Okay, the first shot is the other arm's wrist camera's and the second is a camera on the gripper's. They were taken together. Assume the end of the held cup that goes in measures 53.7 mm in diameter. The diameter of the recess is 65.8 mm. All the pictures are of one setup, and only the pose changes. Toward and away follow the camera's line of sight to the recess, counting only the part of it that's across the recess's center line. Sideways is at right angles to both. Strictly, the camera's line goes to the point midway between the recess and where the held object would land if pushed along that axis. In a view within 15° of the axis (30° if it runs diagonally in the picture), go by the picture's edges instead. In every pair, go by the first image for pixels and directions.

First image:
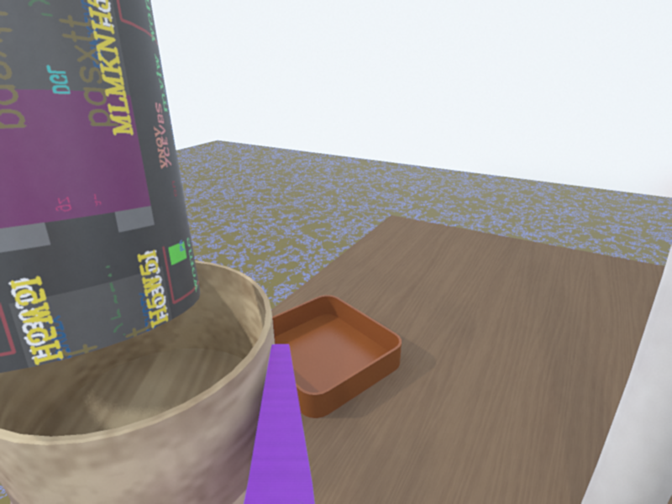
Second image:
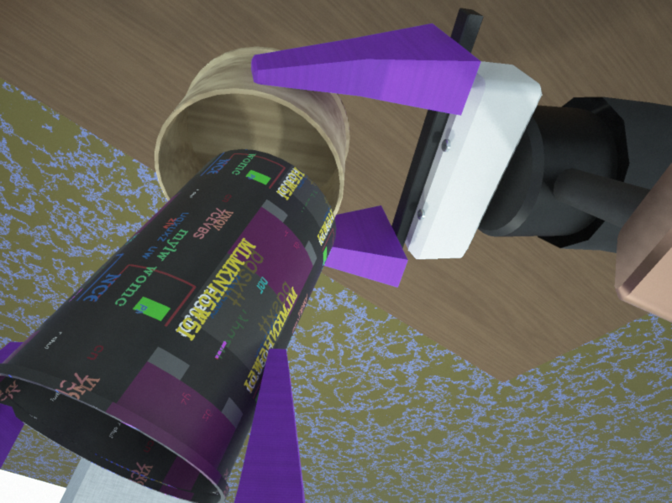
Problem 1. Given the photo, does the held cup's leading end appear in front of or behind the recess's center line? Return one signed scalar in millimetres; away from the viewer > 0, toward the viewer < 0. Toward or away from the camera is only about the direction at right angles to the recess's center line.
-2.2
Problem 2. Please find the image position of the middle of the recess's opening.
(131, 324)

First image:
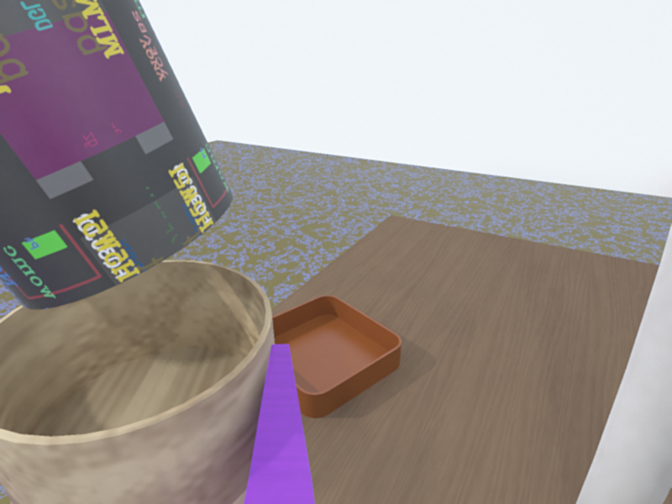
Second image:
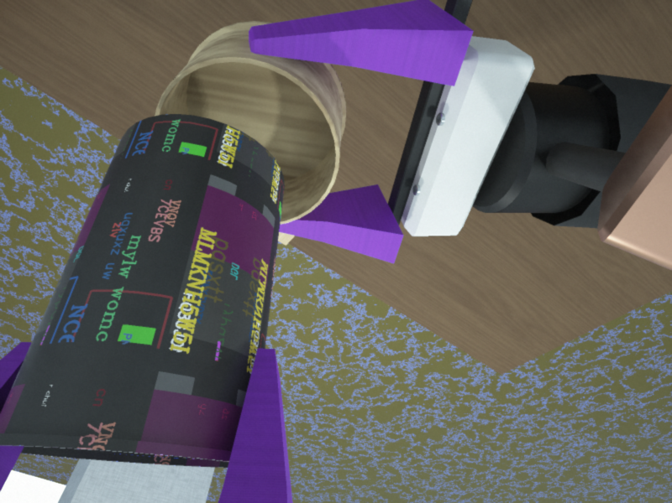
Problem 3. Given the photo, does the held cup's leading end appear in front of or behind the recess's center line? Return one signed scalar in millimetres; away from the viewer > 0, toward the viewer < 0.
9.4
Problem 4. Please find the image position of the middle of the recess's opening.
(131, 324)

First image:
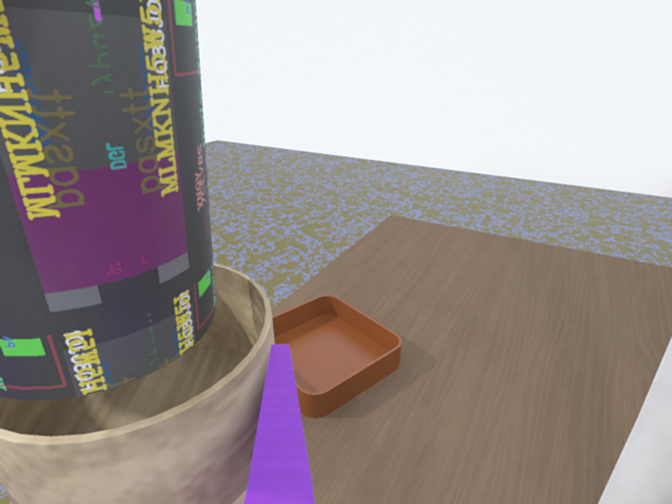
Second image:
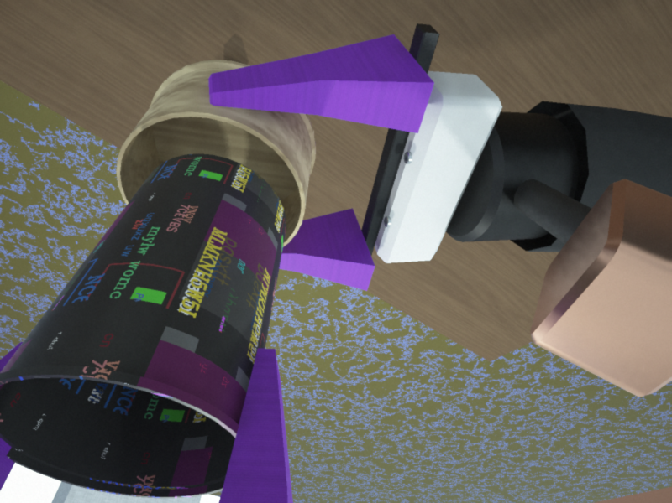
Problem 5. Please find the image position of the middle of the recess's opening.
(131, 324)

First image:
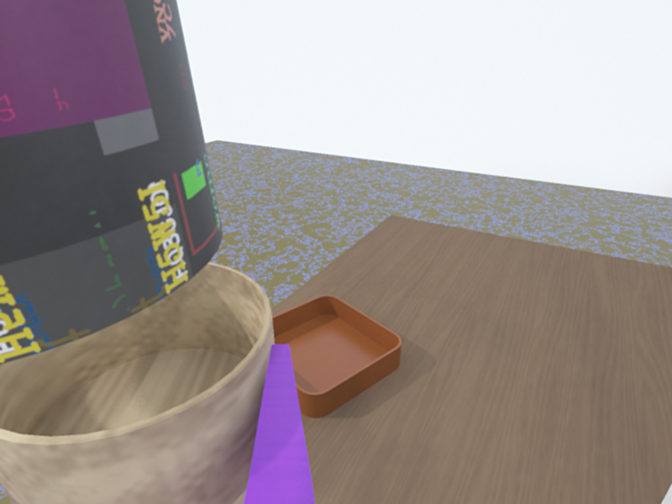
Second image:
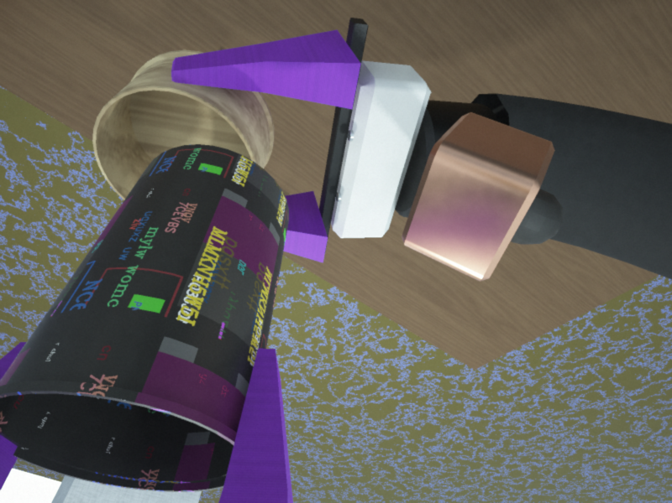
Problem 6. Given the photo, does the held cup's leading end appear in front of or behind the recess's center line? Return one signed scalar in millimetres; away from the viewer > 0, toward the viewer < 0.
-23.6
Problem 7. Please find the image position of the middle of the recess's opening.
(131, 324)

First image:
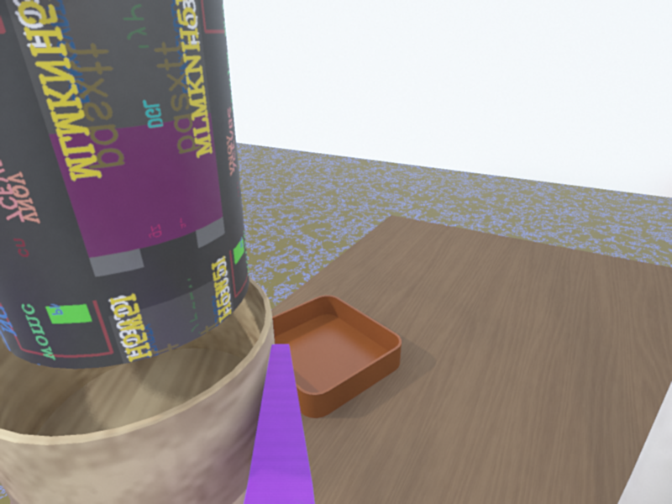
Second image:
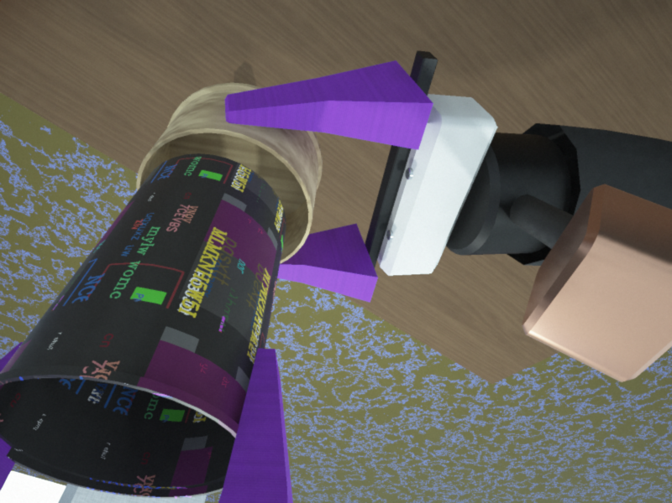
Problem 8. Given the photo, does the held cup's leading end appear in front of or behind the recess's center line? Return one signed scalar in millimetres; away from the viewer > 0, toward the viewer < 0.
0.5
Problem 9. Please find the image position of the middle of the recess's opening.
(131, 324)
